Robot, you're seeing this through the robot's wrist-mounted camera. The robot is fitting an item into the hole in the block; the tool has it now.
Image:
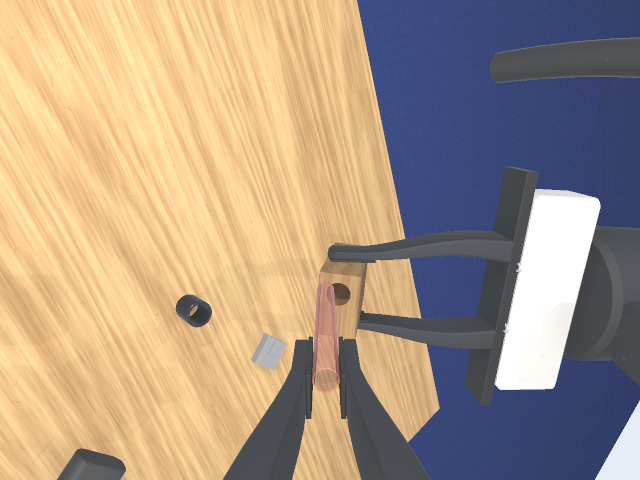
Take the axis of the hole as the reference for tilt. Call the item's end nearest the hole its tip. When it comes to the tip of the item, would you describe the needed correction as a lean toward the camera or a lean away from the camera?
Toward
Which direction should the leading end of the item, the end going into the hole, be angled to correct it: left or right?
right
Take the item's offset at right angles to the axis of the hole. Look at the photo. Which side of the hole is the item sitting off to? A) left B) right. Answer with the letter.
A
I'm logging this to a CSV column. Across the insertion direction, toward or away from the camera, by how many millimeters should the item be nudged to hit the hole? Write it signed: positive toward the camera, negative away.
-2.9
